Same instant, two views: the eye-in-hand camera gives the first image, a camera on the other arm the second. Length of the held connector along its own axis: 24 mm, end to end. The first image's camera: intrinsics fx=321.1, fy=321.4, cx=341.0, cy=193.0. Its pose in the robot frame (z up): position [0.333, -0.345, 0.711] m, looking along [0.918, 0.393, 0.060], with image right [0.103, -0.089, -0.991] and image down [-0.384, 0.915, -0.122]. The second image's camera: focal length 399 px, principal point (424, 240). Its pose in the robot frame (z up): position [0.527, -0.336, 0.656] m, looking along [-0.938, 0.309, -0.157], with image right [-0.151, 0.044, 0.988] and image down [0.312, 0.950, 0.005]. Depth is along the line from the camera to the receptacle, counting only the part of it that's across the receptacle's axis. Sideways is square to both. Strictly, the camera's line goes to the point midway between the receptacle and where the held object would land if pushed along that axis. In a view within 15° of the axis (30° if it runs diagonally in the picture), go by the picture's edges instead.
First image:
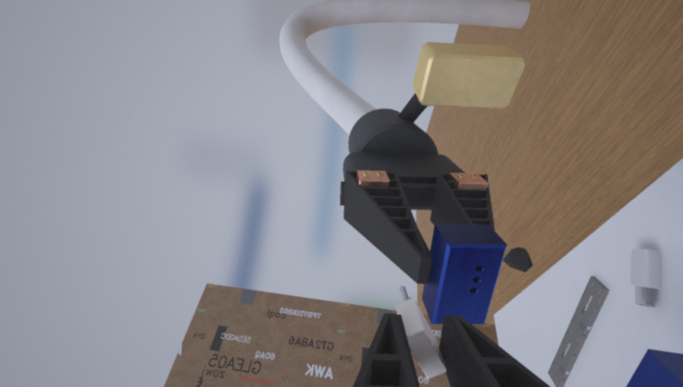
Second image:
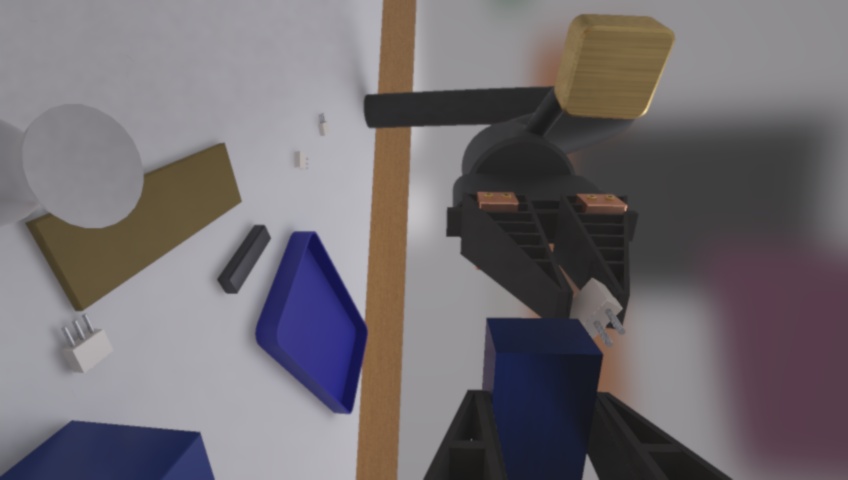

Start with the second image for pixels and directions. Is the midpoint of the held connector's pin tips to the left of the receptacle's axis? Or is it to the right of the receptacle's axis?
right
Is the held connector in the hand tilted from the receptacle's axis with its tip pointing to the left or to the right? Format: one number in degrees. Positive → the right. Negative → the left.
-4
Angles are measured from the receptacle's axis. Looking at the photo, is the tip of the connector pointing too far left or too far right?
It's pointing too far left.
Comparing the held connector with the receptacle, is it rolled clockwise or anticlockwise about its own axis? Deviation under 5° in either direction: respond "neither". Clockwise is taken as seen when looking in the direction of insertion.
anticlockwise
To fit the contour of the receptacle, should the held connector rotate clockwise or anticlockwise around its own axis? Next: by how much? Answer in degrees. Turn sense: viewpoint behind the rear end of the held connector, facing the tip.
31° clockwise
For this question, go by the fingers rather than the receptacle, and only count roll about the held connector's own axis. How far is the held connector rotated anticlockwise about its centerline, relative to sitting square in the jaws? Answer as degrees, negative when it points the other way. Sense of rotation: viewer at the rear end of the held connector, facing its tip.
31
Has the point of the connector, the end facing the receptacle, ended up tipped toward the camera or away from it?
Away from it
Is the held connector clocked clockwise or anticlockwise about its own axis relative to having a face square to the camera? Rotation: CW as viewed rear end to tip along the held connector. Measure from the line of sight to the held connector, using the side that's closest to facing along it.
clockwise
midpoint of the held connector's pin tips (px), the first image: (408, 299)
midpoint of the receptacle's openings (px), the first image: (476, 280)
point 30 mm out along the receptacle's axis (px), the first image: (519, 346)
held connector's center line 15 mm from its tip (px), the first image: (418, 331)
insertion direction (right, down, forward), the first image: [-0.03, -0.40, 0.92]
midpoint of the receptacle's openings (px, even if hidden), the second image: (516, 368)
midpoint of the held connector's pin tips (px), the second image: (609, 344)
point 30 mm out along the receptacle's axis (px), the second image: (497, 312)
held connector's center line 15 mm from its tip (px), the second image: (591, 314)
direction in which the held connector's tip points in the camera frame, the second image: [-0.06, 0.39, -0.92]
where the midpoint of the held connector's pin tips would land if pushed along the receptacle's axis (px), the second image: (628, 368)
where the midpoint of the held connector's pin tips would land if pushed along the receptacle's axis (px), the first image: (402, 278)
